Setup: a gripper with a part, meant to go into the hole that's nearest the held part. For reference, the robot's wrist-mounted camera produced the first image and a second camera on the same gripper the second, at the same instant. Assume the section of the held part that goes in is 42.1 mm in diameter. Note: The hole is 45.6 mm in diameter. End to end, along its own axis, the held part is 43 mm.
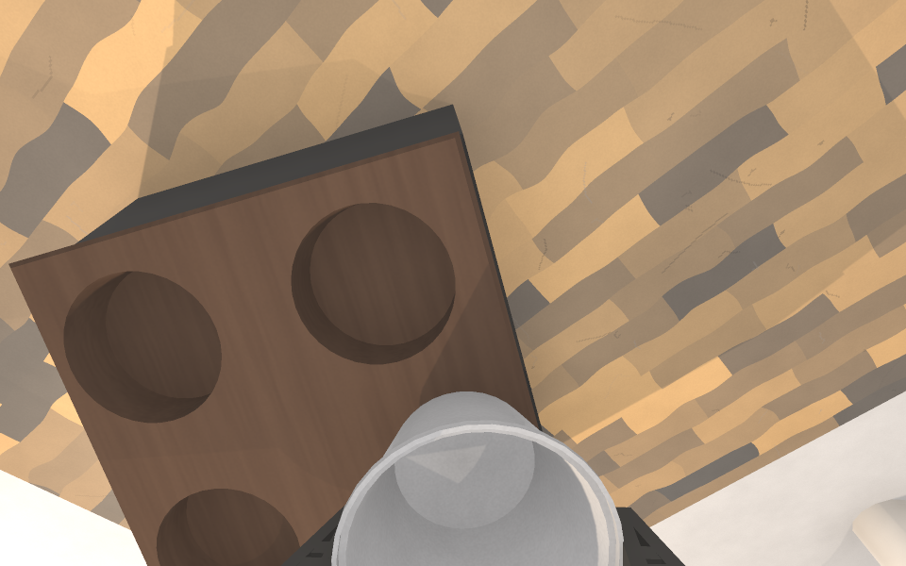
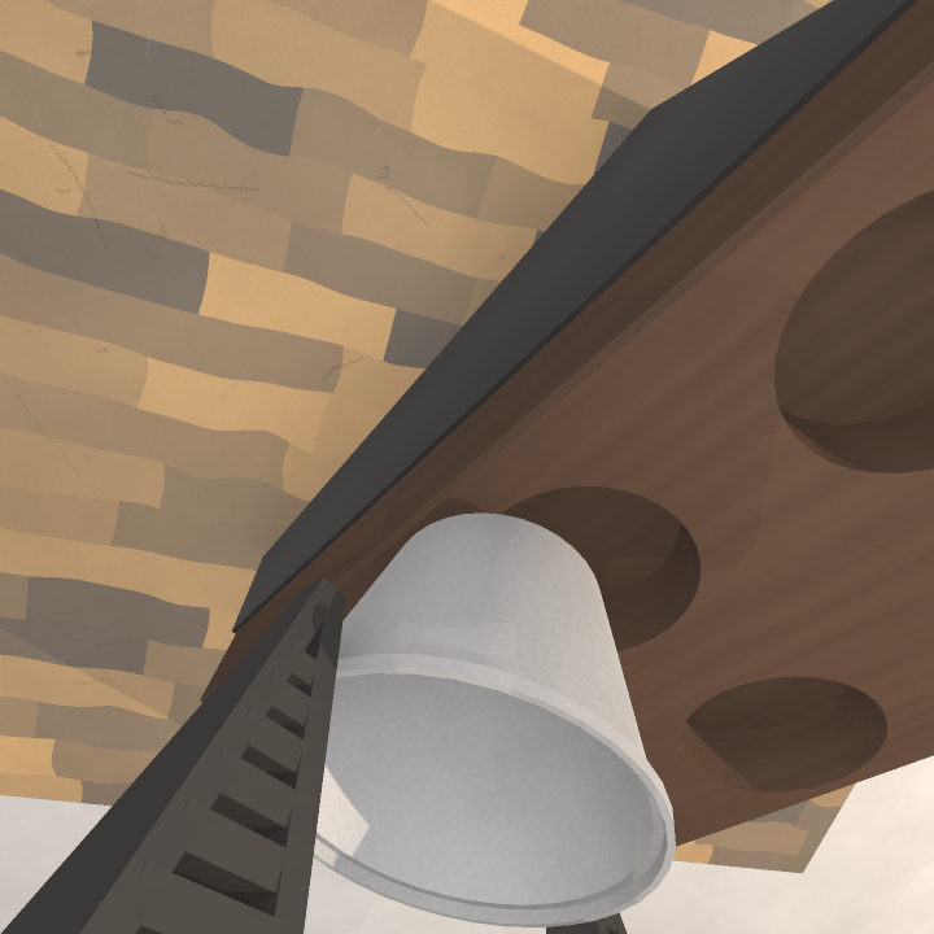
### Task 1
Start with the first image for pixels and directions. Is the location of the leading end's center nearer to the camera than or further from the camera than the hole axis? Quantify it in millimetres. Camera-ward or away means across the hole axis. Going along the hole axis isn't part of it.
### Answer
16.7 mm nearer
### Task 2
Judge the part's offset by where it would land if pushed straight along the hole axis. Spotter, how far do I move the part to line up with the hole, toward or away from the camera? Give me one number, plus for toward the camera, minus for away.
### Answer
-16.7 mm
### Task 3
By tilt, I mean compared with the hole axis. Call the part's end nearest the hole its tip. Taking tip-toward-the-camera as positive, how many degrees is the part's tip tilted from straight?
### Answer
-4 degrees
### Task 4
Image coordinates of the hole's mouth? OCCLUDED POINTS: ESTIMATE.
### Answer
(442, 503)
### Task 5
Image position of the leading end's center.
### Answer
(464, 461)
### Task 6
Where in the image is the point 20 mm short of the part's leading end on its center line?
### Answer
(470, 500)
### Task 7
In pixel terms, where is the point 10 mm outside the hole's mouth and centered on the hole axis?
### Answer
(440, 525)
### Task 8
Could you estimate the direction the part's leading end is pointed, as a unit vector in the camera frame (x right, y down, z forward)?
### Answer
[-0.05, -0.14, 0.99]
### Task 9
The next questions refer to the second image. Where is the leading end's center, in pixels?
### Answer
(493, 599)
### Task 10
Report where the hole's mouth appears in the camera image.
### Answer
(582, 579)
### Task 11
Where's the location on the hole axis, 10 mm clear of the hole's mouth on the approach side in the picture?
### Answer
(586, 617)
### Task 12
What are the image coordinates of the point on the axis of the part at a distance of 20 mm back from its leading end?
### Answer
(476, 681)
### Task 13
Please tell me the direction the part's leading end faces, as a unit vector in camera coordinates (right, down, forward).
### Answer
[0.19, -0.50, 0.84]
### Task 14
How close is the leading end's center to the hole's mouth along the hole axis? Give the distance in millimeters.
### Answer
4.2 mm
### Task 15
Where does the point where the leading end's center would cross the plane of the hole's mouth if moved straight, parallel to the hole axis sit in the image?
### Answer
(494, 584)
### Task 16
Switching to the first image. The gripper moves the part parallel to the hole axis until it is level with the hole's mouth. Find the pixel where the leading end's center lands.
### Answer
(465, 454)
